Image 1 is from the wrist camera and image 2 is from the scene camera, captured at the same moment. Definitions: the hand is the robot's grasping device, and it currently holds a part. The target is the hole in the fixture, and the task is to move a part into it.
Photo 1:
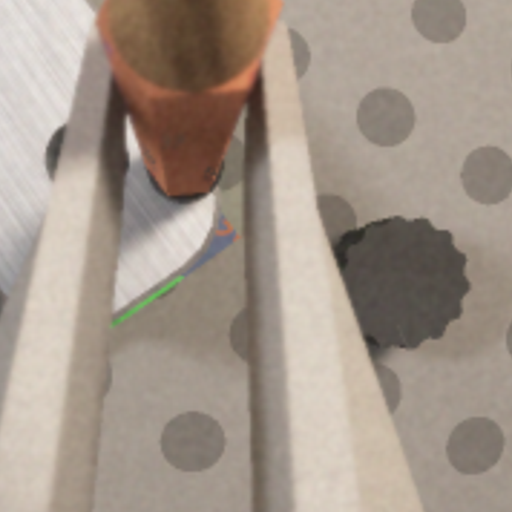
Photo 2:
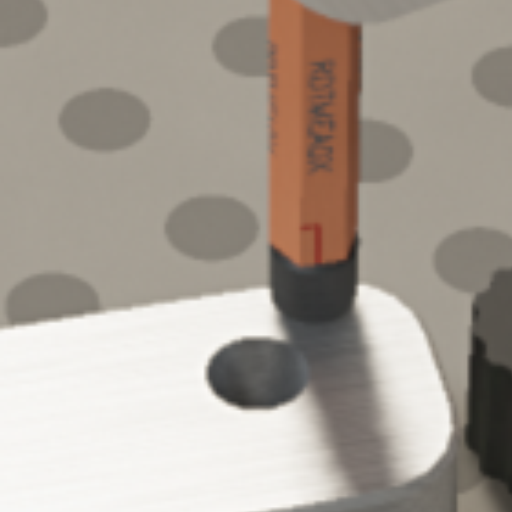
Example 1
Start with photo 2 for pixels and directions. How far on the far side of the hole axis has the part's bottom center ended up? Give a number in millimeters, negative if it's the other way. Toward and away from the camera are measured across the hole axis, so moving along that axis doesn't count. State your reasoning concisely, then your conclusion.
Bottom at [313, 295], hole at [256, 373]
Gap along the axis ≈ 0.3 mm
Pushed straight in, it lands at [313, 297]
Its miss has a component of 76.6 px away from the camera
Scale that way ≈ 6.2 px/mm
Offset = 76.6 / 6.2 = 12.4 mm
=> 12.4

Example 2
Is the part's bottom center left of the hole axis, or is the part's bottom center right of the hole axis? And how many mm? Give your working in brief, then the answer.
Bottom at [313, 295], hole at [256, 373]
Gap along the axis ≈ 0.3 mm
Pushed straight in, it lands at [313, 297]
Its miss has a component of 55.4 px right
Scale that way ≈ 8.61 px/mm
Offset = 55.4 / 8.61 = 6.4 mm
=> Right, 6.4 mm

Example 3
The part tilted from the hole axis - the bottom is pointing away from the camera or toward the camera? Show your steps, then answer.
If it were straight, the part would be seen about 44° from end-on
It's seen about 42° from end-on
Its rear end leans 44 - 42 = 2° toward the camera, so its bottom points away from the camera
=> Away
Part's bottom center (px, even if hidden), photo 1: [184, 167]
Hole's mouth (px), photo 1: [87, 158]
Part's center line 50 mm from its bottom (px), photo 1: [186, 112]
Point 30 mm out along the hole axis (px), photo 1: [72, 126]
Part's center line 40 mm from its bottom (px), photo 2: [315, 54]
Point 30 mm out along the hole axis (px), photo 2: [257, 187]
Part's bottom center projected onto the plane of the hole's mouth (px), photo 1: [184, 168]

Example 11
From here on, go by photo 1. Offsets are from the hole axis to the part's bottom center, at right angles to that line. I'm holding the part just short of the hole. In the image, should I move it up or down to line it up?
up

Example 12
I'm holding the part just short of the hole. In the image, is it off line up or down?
down
